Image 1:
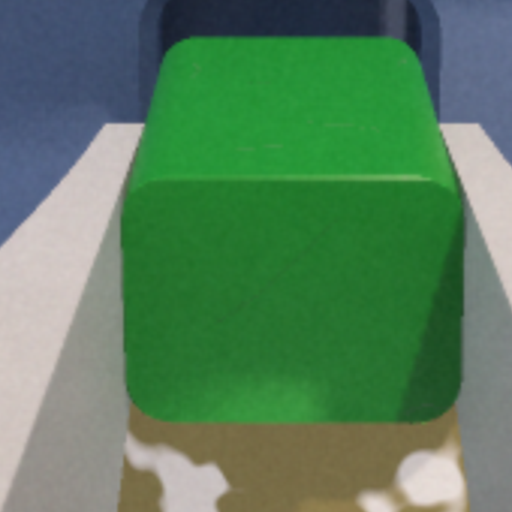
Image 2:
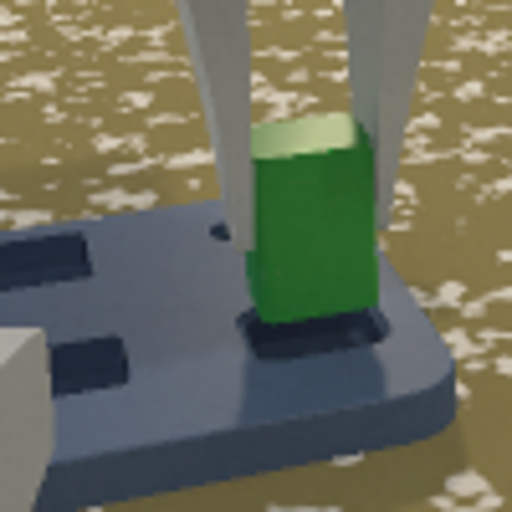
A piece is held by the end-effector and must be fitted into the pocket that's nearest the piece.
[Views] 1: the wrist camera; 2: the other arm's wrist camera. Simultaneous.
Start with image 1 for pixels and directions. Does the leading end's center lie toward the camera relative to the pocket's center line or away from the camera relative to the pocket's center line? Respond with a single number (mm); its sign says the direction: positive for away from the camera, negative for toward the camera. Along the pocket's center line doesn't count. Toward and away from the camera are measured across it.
1.3
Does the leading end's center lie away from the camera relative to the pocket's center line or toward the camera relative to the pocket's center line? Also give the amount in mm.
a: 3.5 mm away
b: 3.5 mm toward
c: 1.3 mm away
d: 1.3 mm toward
c
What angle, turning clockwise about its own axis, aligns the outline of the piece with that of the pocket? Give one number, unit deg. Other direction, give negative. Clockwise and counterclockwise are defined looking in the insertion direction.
0
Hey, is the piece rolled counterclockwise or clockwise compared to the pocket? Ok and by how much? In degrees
0°
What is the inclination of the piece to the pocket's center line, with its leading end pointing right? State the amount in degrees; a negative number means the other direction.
0
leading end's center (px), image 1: (290, 133)
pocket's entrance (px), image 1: (289, 94)
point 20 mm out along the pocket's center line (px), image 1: (289, 174)
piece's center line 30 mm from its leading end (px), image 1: (292, 285)
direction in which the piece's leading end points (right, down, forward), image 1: [0.03, -0.20, 0.98]
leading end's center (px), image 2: (313, 295)
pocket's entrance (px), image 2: (313, 325)
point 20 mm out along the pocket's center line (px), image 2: (306, 230)
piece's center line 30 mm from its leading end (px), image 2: (303, 148)
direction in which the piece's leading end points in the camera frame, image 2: [0.04, 0.94, 0.35]
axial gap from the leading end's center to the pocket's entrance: 7.1 mm
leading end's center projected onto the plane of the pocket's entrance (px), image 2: (315, 328)
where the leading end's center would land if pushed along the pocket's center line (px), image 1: (290, 107)
